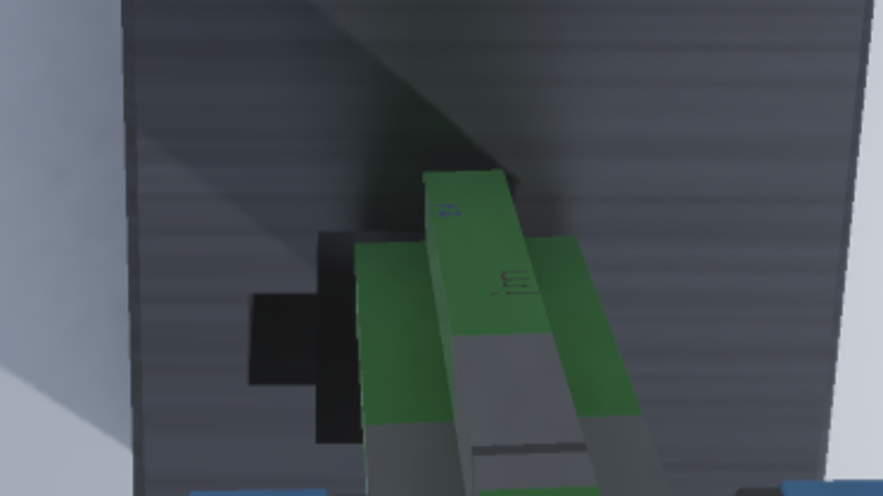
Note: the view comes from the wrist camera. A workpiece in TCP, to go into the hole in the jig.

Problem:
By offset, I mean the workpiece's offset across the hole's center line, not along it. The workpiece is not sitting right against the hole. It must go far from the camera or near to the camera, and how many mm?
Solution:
Far from the camera, by 5.6 mm.
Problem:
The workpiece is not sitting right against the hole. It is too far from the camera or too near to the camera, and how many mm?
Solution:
Too near to the camera, by 5.6 mm.
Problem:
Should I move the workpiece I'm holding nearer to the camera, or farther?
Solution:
I should move it farther.
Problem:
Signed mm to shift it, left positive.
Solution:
6.5 mm
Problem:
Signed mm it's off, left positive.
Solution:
-6.5 mm
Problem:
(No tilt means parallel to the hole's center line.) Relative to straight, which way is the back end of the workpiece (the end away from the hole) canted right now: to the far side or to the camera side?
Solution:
Camera side
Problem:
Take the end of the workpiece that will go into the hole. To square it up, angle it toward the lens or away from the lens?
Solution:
Toward the lens
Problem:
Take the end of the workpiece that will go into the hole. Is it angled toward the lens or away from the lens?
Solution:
Away from the lens
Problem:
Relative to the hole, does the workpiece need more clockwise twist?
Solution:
Yes.
